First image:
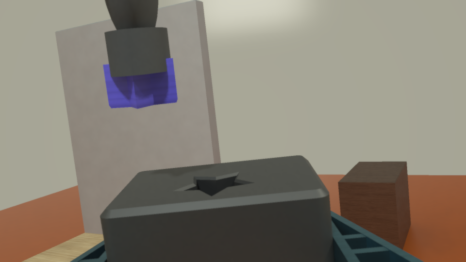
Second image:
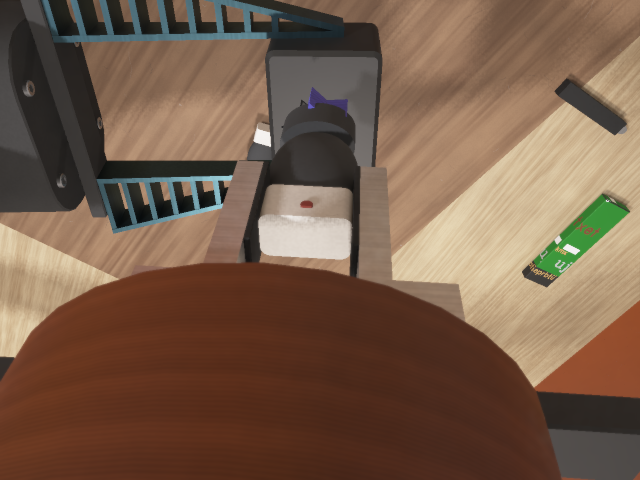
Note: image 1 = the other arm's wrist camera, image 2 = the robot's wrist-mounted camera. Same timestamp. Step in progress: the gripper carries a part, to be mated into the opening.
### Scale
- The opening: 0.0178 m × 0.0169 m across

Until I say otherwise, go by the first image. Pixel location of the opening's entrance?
[214, 183]

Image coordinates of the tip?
[146, 104]

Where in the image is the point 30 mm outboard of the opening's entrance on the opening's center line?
[199, 63]

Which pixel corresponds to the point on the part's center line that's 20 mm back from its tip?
[135, 23]

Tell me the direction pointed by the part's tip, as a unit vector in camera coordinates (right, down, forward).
[0.09, 0.98, 0.19]

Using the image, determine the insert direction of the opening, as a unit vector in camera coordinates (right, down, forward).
[0.11, 0.98, 0.16]

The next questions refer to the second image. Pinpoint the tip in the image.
[321, 114]

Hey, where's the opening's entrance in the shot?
[311, 127]

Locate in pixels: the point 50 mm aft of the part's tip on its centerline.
[307, 220]

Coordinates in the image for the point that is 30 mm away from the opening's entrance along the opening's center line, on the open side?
[307, 174]

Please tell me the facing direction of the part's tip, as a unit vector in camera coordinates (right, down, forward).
[0.06, -0.64, 0.76]

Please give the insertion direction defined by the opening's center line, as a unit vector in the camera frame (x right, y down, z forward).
[0.04, -0.63, 0.78]

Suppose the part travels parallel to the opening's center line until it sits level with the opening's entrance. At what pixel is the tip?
[323, 84]

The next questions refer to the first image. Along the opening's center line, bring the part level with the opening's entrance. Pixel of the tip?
[157, 184]

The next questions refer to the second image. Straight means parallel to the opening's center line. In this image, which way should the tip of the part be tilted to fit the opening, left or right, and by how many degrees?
Left, 2 degrees

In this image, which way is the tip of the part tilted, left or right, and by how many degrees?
Right, 2 degrees

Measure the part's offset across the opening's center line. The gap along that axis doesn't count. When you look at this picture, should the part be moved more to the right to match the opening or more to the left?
left

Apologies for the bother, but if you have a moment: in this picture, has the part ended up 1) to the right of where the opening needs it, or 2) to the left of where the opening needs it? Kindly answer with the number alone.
1

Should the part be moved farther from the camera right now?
Yes

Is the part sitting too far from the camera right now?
No

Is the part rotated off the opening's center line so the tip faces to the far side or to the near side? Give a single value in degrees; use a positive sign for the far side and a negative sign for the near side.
-1

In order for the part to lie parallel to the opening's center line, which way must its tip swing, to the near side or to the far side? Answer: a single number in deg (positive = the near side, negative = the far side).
-1
